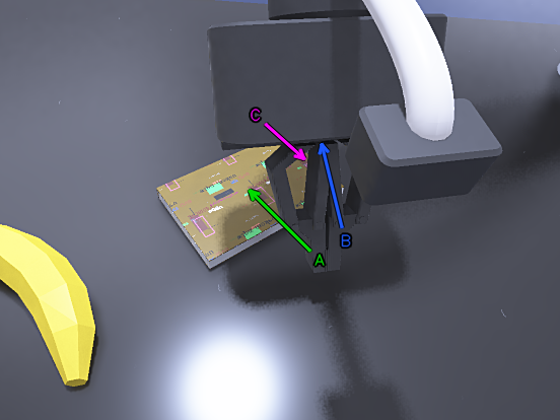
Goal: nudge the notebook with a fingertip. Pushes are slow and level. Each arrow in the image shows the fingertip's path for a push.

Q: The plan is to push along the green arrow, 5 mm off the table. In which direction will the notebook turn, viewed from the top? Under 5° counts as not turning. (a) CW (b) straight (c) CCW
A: b
